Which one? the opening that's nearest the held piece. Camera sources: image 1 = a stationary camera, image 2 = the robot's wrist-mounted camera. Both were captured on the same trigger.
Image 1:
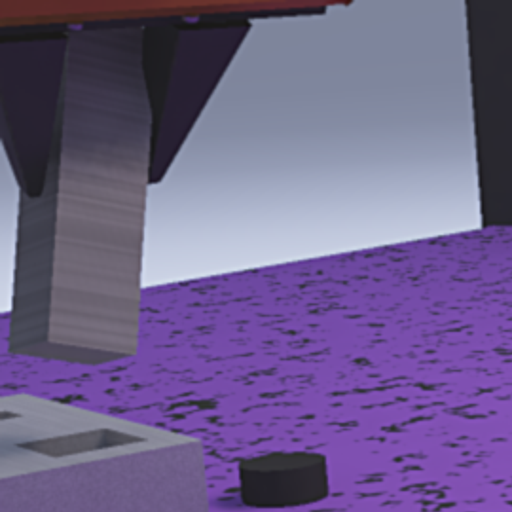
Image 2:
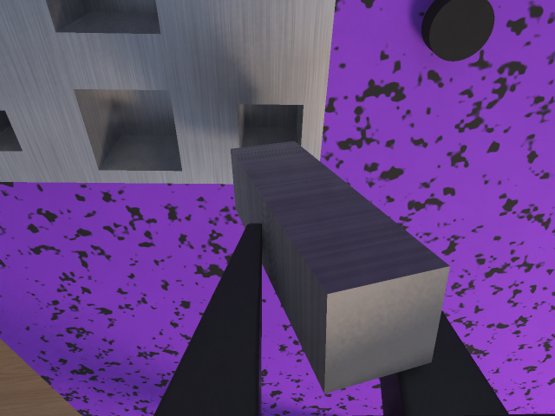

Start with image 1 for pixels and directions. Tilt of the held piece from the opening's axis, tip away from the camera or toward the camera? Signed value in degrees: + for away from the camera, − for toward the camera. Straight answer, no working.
-18

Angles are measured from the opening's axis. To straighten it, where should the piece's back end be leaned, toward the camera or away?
It should be leaned toward the camera.

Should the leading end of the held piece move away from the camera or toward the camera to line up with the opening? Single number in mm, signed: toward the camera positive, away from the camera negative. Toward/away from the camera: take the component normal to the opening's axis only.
-5.6

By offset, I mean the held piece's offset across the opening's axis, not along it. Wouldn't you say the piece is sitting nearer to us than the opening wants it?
Yes
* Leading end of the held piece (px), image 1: (71, 353)
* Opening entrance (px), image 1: (81, 442)
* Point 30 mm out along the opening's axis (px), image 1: (69, 338)
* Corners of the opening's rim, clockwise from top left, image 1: (12, 444), (105, 428), (149, 440), (55, 457)
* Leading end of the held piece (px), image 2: (264, 175)
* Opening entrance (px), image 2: (270, 134)
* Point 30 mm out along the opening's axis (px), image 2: (269, 170)
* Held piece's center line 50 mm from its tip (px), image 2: (308, 232)
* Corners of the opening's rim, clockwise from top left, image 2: (237, 104), (303, 104), (300, 162), (239, 161)
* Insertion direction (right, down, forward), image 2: [-0.01, -0.62, 0.79]
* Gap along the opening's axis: 26.3 mm
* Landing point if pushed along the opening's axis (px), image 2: (265, 144)
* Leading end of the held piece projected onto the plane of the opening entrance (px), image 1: (82, 446)
